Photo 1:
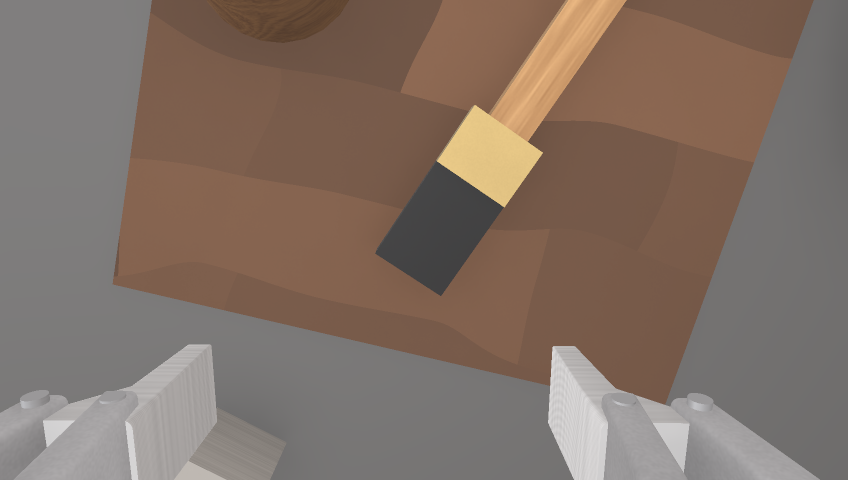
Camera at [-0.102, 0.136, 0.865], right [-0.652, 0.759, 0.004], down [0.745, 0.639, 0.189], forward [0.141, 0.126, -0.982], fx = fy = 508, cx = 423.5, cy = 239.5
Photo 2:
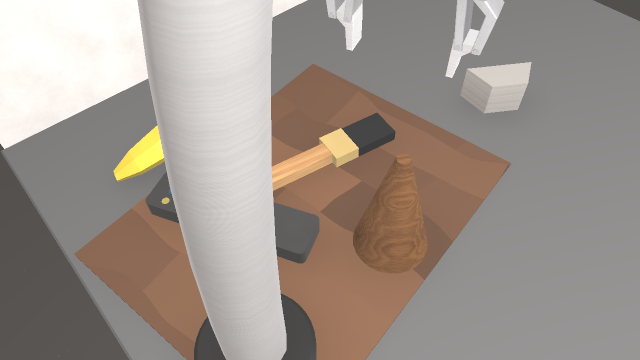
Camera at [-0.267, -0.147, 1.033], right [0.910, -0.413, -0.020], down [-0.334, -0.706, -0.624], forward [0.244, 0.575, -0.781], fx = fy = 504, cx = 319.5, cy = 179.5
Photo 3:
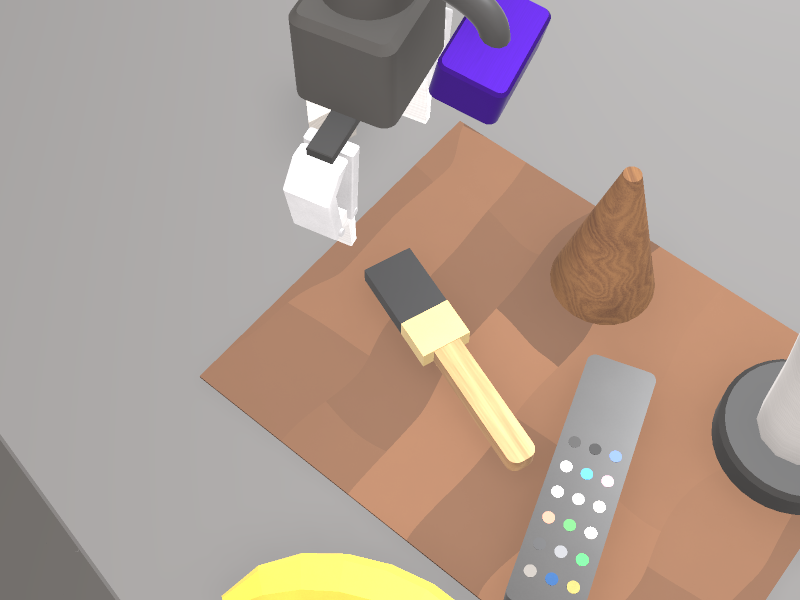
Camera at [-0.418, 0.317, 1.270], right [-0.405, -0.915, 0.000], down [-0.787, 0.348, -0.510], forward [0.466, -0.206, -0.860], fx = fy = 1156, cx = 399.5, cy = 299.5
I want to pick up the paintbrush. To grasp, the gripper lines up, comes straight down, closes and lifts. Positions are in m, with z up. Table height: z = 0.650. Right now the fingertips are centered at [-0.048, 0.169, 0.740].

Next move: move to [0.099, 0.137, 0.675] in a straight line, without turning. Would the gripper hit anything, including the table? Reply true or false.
true
